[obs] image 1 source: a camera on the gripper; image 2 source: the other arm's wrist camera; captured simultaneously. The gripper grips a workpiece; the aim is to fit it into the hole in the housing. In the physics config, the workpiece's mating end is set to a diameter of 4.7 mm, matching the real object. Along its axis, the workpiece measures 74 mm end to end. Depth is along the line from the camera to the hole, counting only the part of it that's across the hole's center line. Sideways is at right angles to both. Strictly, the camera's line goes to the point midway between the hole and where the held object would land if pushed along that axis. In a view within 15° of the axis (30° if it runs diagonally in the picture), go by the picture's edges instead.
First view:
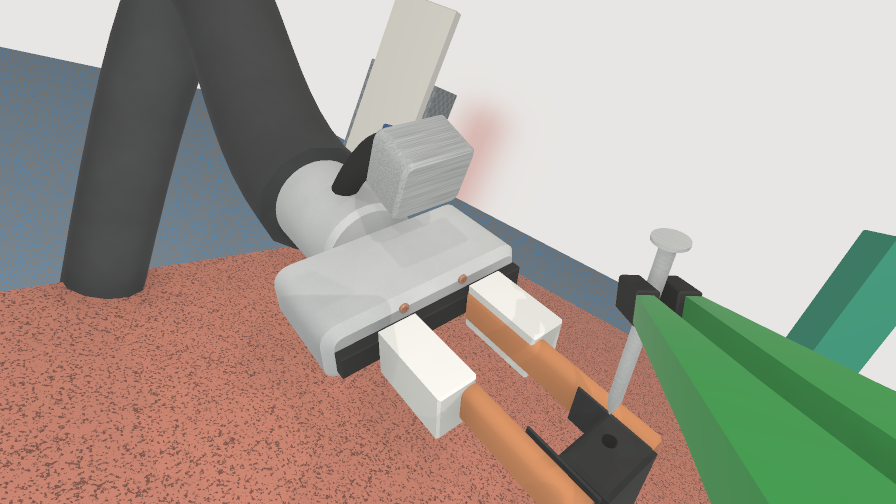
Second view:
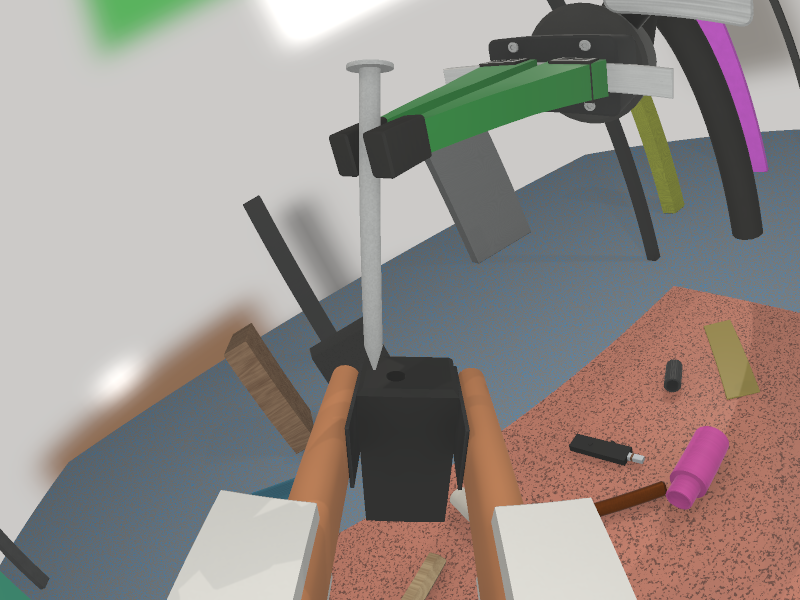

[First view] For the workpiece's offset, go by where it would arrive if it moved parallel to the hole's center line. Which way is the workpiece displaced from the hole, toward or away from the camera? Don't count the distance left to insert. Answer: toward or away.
away

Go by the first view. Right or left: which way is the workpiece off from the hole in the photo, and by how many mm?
Left, 2.9 mm
